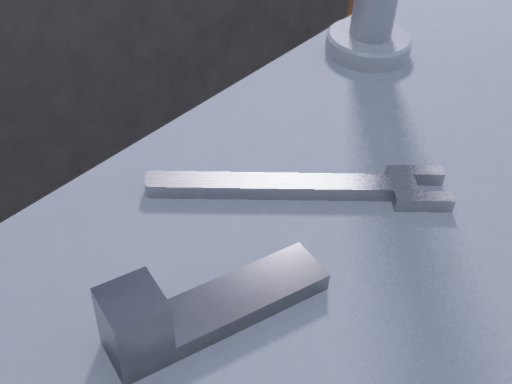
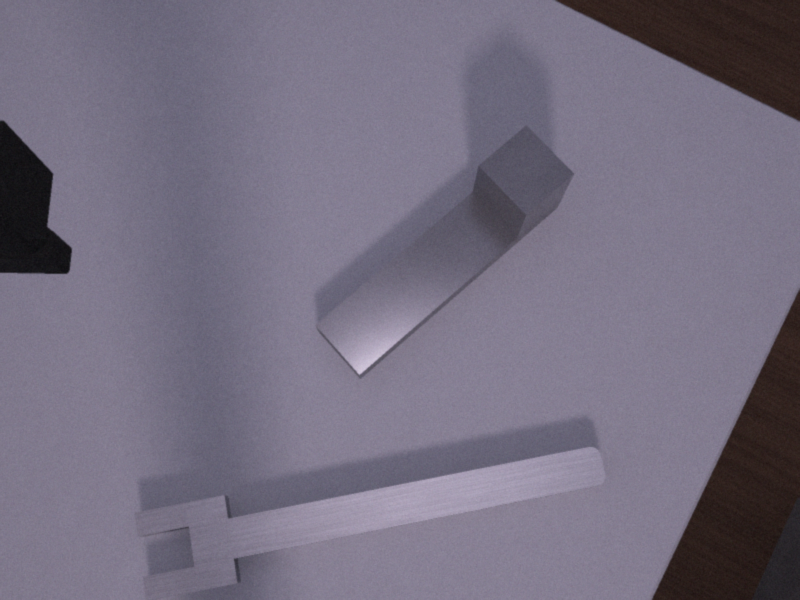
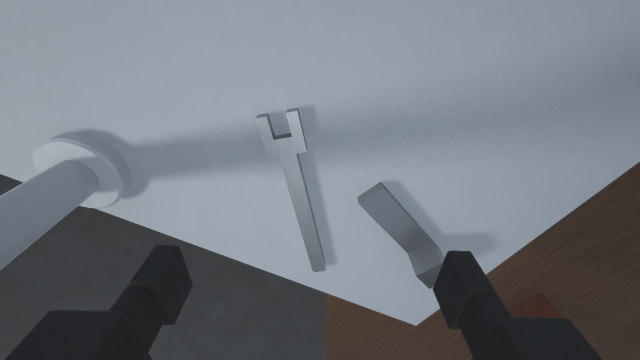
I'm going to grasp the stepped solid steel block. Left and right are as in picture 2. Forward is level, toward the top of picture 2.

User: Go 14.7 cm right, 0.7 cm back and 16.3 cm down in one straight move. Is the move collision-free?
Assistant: Yes
